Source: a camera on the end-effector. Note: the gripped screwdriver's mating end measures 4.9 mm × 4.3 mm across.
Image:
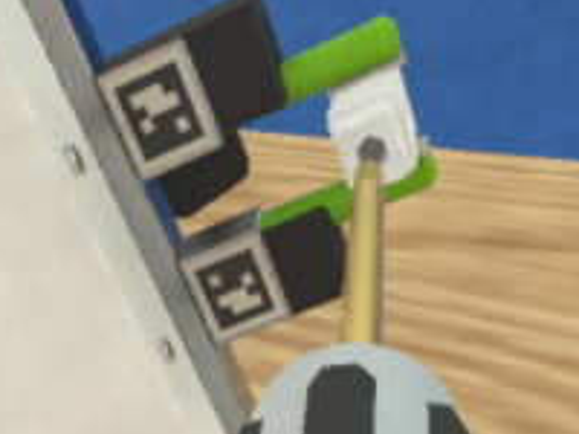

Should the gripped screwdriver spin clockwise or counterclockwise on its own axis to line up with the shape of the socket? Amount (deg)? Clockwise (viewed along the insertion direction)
22 degrees counterclockwise
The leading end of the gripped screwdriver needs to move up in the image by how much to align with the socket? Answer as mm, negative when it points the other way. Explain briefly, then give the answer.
Tip at (368, 177), socket at (372, 154)
Gap along the axis ≈ 28.7 mm
Pushed straight in, it lands at (371, 124)
Its miss has a component of 29.2 px up in the image
Scale that way ≈ 6.86 px/mm
Offset = 29.2 / 6.86 = 4.3 mm
Answer: -4.3
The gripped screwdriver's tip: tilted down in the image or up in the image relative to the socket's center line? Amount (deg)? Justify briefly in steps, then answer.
Tip at (368, 177)
50 mm back along its center line: (362, 305)
If it were straight, that would be at (362, 305)
The difference has a component of 0.0 px up in the image
At about 8.82 px/mm, that's 0.0 / 8.82 = 0.0 mm
Its rear end leans asin(0.0 / 50) = 0° that way
Answer: 0 degrees
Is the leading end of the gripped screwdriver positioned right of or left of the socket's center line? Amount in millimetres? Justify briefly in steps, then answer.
Tip at (368, 177), socket at (372, 154)
Gap along the axis ≈ 28.7 mm
Pushed straight in, it lands at (371, 124)
Its miss has a component of 1.4 px left
Scale that way ≈ 5.93 px/mm
Offset = 1.4 / 5.93 = 0.2 mm
Answer: 0.2 mm left
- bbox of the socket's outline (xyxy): [356, 136, 388, 171]
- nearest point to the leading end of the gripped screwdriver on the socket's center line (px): (370, 208)
